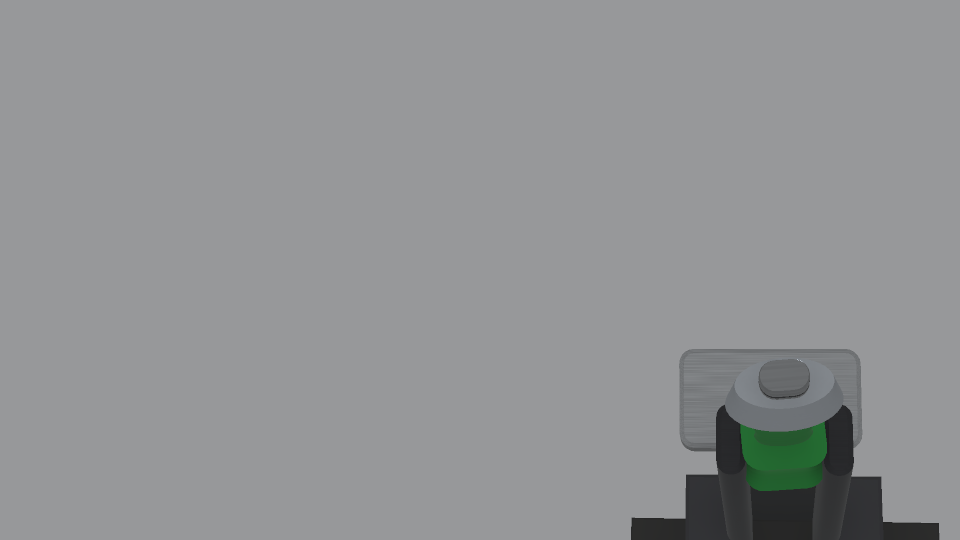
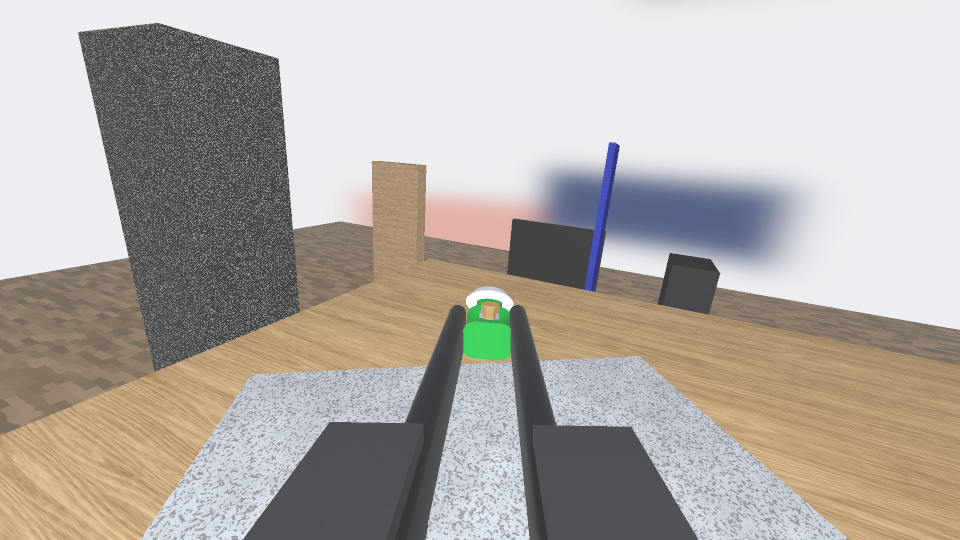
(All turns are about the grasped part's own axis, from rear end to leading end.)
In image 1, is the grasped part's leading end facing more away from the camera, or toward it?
Toward

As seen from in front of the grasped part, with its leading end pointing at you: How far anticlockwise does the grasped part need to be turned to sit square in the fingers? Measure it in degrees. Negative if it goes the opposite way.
-5
